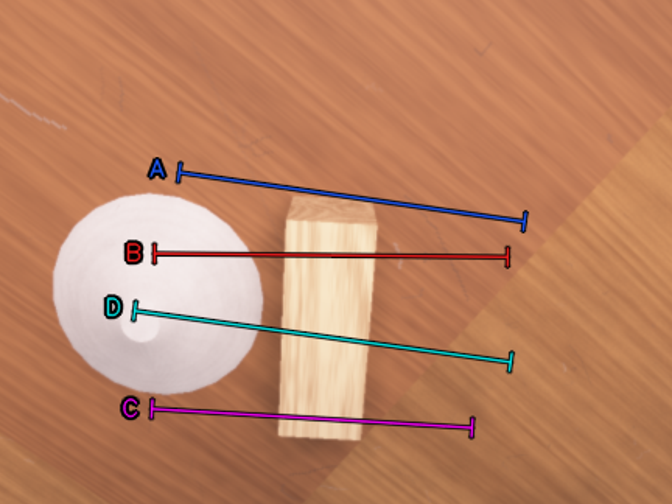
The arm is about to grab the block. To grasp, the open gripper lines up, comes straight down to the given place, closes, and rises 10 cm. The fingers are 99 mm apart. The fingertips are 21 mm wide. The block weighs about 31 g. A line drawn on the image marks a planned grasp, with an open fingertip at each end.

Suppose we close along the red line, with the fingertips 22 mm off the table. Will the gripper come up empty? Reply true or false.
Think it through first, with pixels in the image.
Open fingertips: [154, 253] and [507, 257]
Way in: clear.
The fingers overlap it by 12 mm from their tips.
Width at the pads: 24 mm
Once gripped, the pads press on it head-on.
Weight: about 31 g
Center of mass: [326, 315], 20 mm horizontally from the middle of where it's gripped
The pads can hold that.
Answer: false
